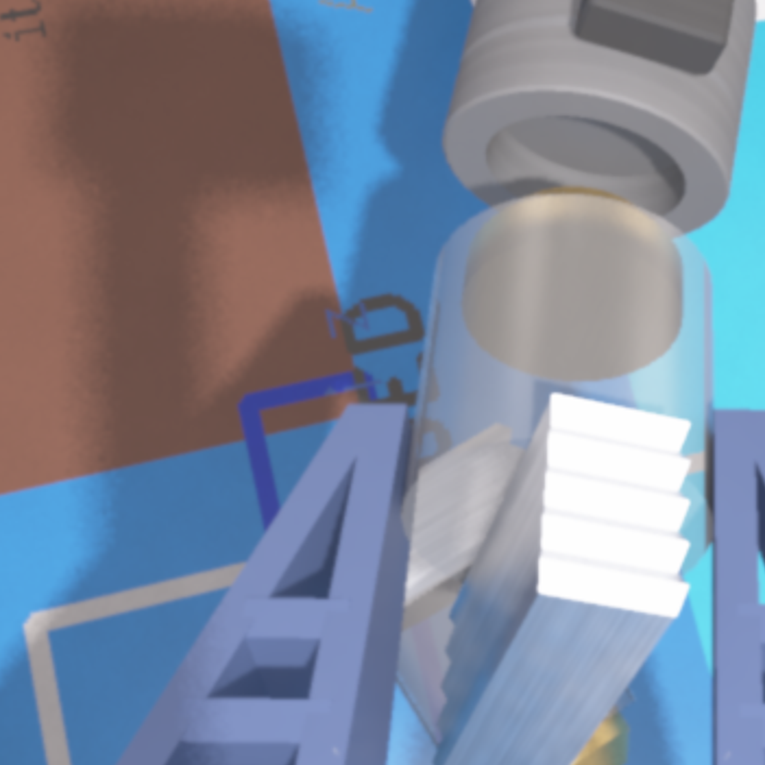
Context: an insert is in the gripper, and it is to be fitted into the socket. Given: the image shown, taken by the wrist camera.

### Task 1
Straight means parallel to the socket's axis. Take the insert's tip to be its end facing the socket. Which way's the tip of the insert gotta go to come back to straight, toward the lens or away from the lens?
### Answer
Toward
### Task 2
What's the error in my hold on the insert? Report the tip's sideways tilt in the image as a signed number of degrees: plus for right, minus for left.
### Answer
-5.4°
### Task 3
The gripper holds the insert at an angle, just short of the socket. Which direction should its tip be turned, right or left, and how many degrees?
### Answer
Right, 5.4 degrees
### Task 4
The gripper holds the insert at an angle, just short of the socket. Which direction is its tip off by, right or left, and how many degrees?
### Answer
Left, 5.4 degrees
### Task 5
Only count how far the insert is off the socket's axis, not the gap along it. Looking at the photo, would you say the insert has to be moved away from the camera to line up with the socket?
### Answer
Yes
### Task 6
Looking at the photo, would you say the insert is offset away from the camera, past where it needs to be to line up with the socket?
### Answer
No
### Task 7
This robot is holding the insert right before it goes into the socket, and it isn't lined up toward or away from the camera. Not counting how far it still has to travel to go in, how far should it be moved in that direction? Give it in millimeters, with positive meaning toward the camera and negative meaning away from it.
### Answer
-6.4 mm
